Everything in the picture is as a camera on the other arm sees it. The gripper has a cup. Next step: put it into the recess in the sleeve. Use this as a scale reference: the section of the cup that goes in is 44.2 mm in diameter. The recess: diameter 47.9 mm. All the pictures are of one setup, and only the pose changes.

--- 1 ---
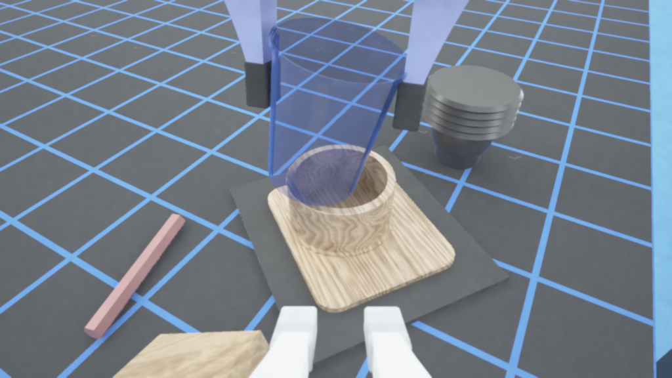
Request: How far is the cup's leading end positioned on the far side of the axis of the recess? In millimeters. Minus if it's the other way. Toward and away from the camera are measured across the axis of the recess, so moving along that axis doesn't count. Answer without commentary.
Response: -4
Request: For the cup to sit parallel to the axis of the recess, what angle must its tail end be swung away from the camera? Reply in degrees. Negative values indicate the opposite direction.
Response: 1
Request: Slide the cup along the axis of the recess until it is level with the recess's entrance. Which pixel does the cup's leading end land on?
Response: [313, 181]

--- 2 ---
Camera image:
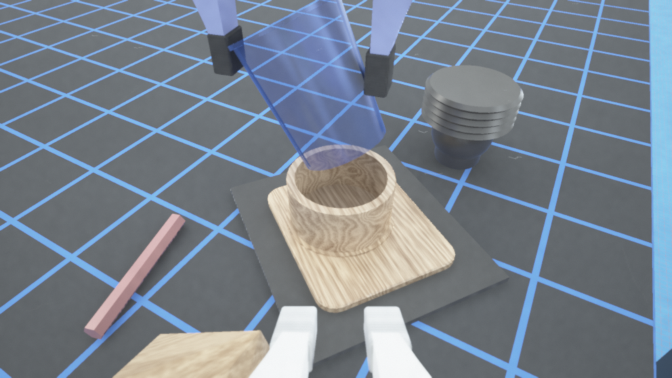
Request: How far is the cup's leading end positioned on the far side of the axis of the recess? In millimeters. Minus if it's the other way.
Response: 8
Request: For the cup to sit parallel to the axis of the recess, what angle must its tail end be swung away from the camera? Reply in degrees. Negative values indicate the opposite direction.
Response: -15
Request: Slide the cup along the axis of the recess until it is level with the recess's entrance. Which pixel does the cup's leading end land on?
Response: [344, 166]

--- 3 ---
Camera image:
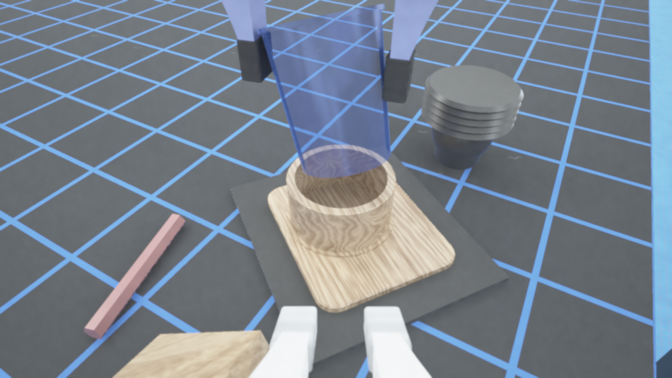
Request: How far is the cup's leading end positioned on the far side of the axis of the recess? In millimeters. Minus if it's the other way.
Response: -1
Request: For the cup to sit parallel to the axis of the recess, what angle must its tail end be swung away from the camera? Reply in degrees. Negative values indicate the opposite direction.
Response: -19
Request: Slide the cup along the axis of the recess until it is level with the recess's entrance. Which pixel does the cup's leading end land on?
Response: [345, 176]

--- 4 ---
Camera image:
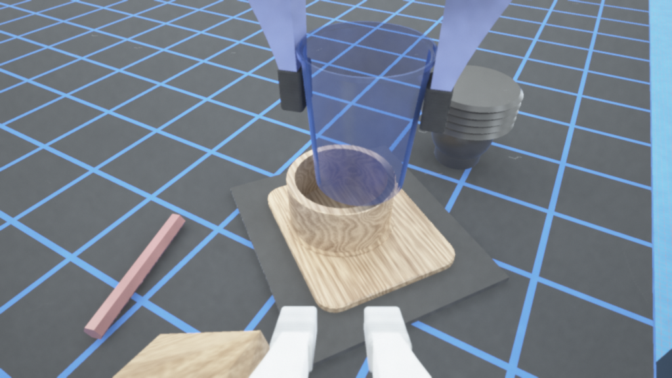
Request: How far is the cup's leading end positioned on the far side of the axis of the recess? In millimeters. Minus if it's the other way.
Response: -3
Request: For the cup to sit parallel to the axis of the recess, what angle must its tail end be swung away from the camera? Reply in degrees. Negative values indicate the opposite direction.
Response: 0
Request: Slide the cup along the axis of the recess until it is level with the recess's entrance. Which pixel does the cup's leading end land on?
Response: [359, 180]

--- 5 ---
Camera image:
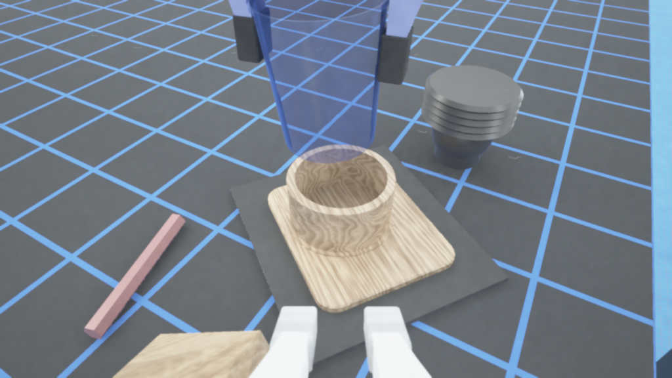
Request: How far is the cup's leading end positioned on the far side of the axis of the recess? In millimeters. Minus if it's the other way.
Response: 7
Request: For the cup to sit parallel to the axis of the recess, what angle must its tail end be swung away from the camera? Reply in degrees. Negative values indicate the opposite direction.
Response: 2
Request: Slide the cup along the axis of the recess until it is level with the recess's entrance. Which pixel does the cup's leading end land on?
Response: [330, 166]

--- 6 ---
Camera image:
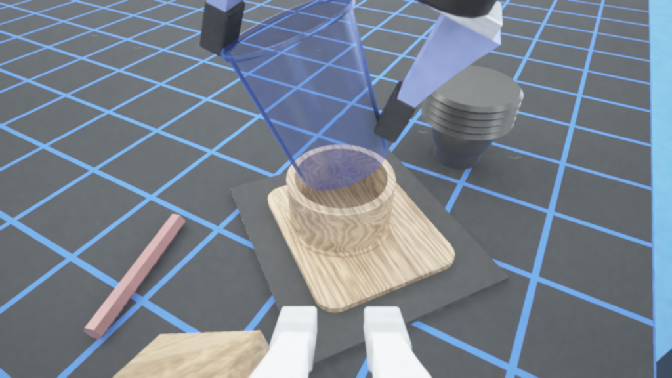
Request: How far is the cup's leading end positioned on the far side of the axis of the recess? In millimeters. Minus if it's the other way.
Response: -7
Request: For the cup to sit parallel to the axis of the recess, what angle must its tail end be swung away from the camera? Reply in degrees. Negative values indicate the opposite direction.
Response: -6
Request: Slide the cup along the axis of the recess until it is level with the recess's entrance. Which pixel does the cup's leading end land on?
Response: [343, 184]

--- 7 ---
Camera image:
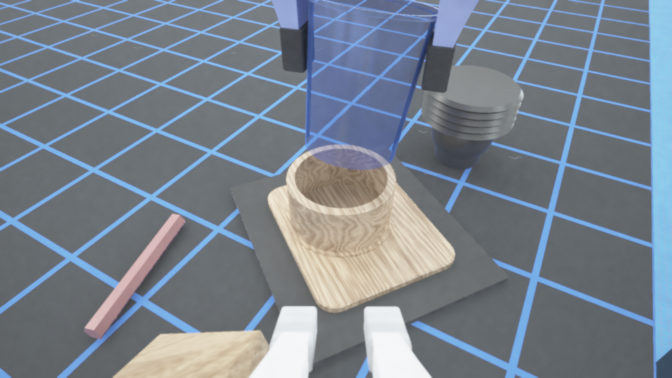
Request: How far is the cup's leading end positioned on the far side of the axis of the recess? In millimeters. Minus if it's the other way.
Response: 3
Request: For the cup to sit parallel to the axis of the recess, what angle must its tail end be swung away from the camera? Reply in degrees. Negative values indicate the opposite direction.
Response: -10
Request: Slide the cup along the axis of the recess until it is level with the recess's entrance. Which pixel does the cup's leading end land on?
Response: [349, 172]

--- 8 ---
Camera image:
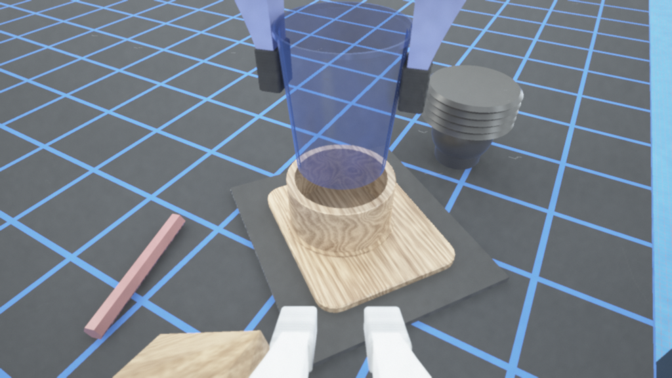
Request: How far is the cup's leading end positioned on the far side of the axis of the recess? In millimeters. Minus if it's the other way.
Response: 0
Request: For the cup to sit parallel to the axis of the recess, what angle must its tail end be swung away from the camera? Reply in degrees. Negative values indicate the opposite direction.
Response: 0
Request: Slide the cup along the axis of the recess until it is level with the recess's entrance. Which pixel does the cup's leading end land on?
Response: [341, 175]
